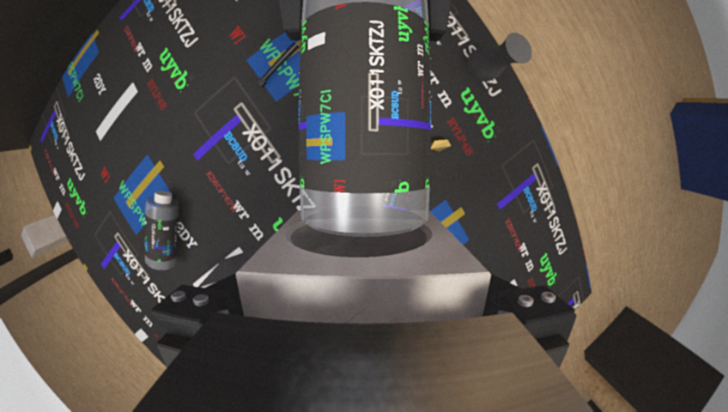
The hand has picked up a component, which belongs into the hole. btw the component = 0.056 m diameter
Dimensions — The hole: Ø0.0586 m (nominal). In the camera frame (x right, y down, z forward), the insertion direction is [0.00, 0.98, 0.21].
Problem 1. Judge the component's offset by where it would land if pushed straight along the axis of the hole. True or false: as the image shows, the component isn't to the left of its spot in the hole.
True

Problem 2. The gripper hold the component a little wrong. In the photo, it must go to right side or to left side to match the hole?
Left side

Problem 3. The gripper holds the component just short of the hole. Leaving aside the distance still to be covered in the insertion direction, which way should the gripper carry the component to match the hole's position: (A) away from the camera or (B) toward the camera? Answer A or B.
B

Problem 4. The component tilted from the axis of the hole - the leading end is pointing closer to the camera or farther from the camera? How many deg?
0°
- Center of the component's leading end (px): [364, 218]
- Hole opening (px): [358, 229]
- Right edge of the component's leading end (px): [421, 218]
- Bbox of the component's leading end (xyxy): [306, 206, 423, 236]
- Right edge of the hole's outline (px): [425, 229]
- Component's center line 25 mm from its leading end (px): [364, 161]
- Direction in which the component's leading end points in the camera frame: [0.00, 0.98, 0.21]
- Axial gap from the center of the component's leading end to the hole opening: 3.5 mm
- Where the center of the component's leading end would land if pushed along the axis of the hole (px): [364, 226]
